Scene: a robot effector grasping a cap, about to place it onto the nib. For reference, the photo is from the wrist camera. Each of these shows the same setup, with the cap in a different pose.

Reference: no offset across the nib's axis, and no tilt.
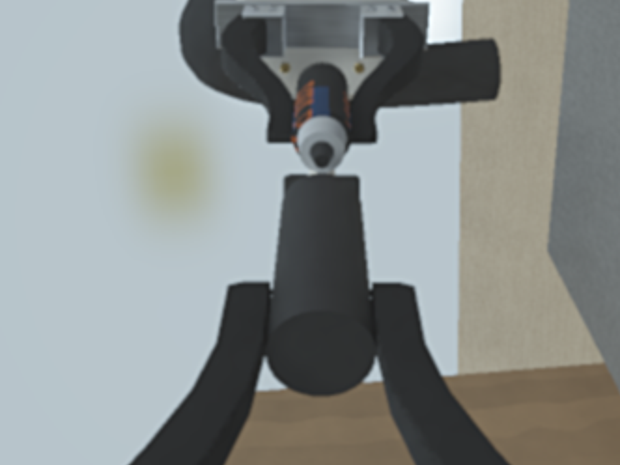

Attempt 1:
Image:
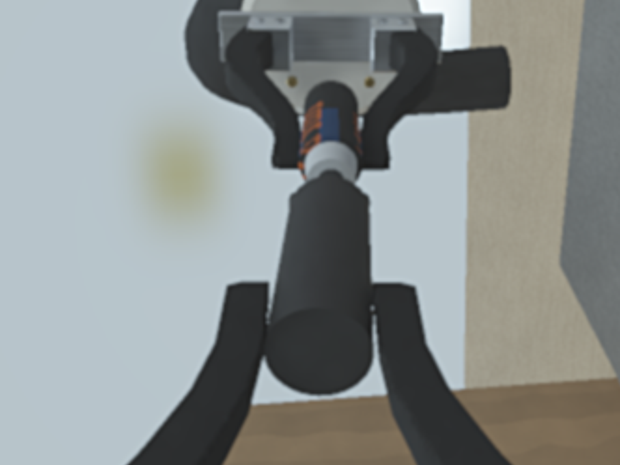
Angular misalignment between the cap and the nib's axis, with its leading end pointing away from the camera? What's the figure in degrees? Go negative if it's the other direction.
1

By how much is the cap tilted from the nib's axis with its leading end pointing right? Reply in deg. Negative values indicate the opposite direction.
2

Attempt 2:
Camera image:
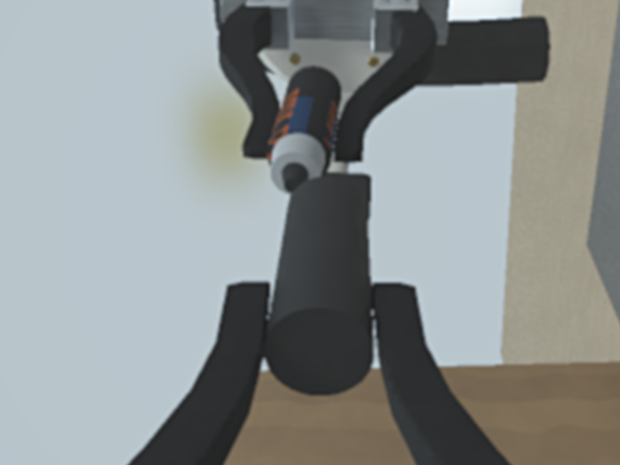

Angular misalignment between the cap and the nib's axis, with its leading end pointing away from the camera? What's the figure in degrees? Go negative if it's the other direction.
4

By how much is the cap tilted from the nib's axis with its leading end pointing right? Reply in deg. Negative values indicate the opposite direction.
-2

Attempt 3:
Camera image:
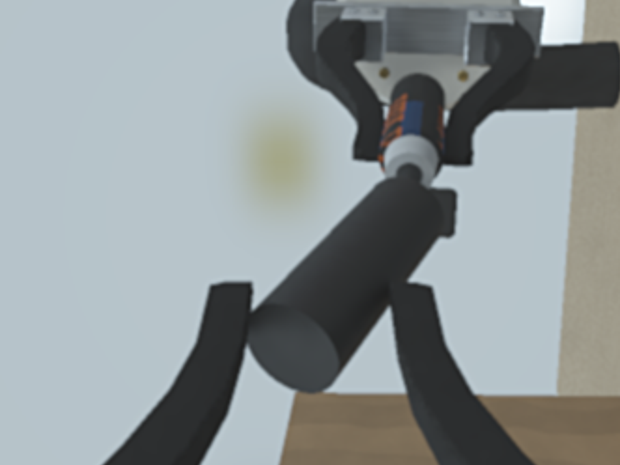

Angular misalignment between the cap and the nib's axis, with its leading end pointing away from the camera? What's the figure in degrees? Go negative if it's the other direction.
-2

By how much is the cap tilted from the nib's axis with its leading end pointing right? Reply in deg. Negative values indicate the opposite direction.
19

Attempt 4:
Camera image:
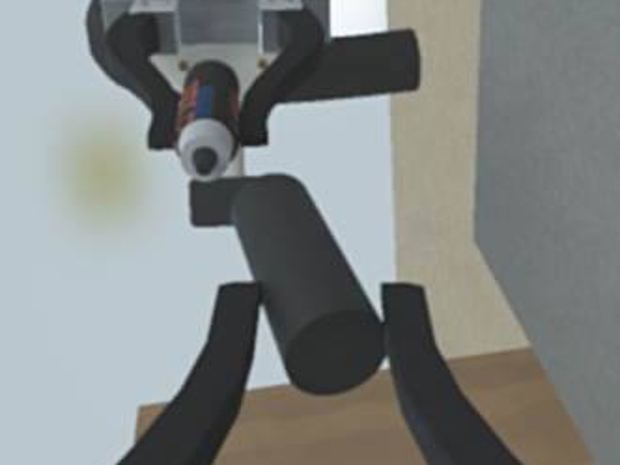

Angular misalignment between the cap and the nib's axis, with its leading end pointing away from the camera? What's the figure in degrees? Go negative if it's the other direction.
0

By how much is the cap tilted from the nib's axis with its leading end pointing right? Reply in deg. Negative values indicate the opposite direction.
-11

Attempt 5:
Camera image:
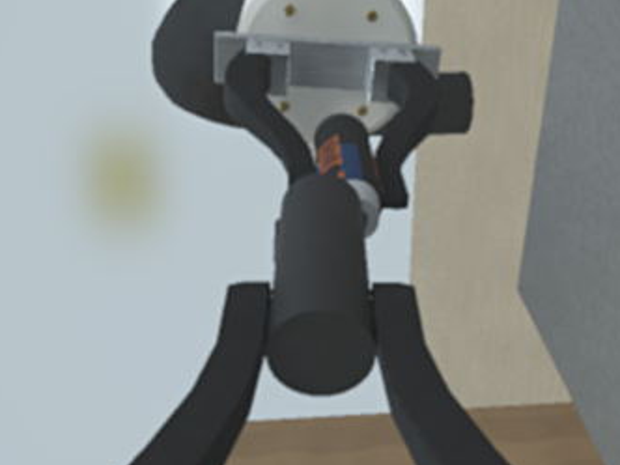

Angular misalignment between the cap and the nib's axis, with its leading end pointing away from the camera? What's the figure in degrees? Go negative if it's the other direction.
-1

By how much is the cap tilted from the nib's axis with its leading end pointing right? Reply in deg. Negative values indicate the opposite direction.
2

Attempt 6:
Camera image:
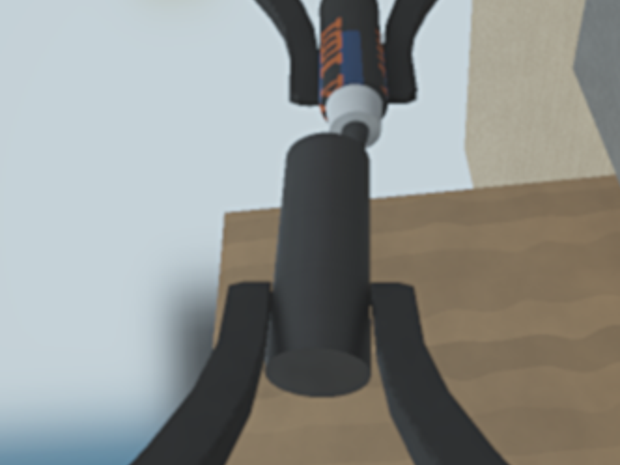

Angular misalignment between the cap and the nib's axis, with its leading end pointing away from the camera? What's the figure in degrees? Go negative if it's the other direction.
-3

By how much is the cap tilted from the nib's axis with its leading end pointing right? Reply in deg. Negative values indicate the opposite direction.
3

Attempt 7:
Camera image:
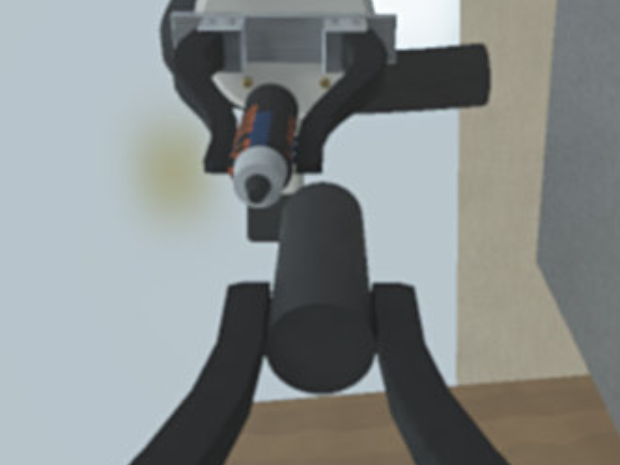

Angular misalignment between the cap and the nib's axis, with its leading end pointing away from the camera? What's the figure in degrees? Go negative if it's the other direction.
4

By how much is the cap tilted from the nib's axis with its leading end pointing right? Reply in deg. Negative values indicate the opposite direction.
1
